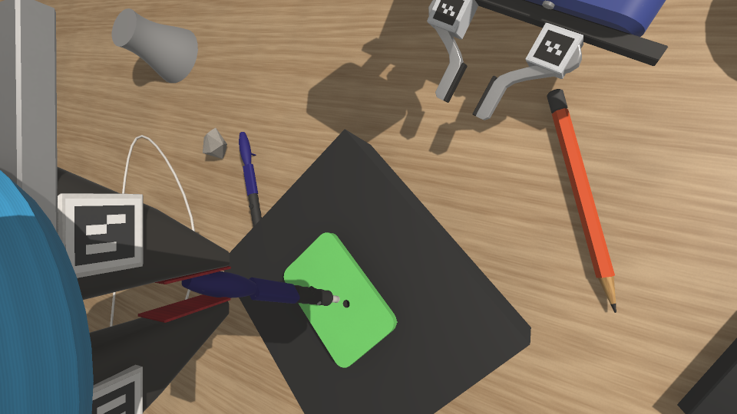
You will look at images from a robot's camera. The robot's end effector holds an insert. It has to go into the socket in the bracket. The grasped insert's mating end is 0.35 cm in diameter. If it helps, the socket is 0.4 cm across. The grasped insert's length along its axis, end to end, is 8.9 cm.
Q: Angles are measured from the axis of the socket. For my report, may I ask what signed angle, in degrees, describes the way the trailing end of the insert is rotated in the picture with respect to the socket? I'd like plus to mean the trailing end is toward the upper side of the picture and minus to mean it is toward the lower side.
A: +11°
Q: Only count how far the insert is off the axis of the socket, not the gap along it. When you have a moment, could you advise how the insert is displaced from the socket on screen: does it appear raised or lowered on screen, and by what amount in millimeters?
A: Raised, 4 mm
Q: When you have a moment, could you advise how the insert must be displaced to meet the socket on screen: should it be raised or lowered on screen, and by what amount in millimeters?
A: Lowered, 4 mm
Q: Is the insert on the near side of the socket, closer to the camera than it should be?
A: Yes
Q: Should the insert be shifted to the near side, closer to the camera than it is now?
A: No
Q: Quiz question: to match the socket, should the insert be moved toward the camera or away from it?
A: Away from it
